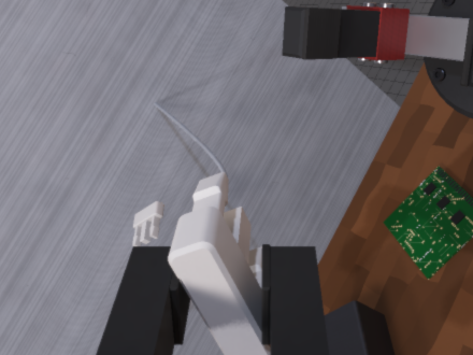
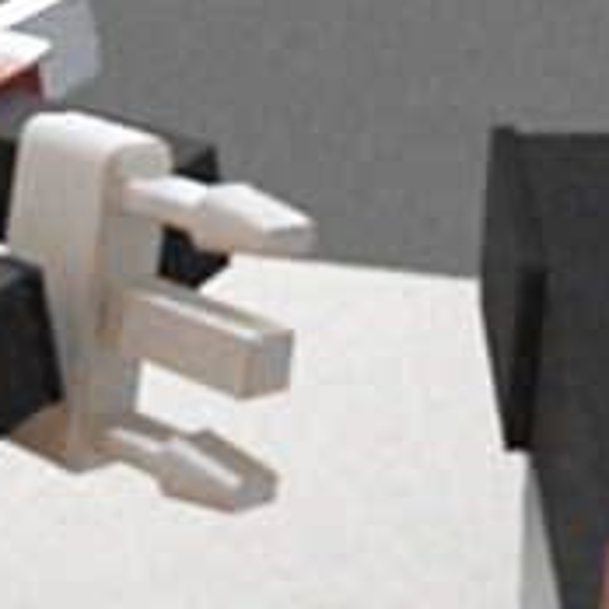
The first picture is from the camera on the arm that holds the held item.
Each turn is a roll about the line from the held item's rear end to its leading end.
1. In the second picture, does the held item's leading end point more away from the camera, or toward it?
toward
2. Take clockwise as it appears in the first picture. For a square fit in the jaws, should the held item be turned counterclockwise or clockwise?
clockwise
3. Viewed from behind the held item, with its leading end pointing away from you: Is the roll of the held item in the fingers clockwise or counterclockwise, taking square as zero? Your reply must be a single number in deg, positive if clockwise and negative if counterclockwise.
-23
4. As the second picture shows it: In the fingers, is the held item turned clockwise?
yes
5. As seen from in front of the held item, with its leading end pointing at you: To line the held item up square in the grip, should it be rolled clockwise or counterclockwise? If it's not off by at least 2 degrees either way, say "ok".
counterclockwise
